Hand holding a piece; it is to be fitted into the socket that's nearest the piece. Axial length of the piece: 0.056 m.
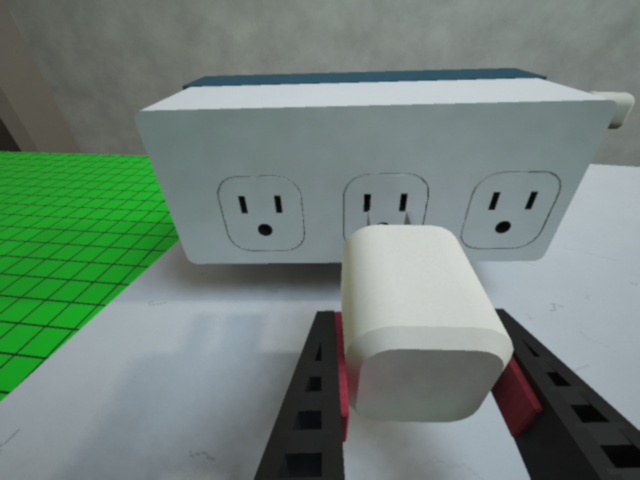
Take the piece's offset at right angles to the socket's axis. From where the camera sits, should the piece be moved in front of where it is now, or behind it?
in front

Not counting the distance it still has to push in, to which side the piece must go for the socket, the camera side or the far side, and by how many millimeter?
To the camera side, 2.0 mm.

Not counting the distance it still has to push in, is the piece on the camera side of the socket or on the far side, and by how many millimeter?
On the far side, 2.0 mm.
